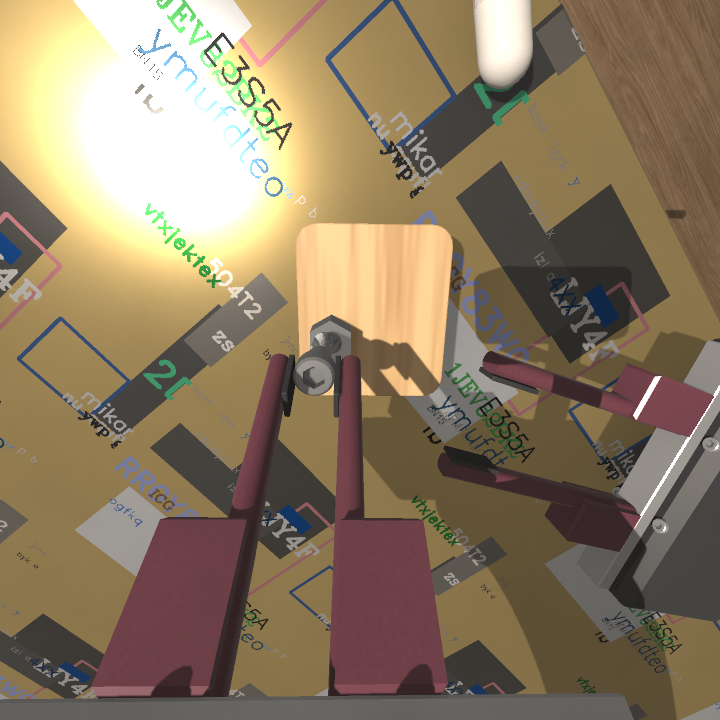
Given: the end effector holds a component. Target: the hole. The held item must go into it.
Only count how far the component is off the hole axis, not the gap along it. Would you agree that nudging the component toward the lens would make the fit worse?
Yes
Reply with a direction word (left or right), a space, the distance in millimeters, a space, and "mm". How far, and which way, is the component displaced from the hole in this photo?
left 2.7 mm
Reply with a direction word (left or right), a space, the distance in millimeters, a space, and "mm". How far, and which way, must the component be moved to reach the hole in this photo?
right 2.7 mm
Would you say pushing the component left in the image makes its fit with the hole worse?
Yes
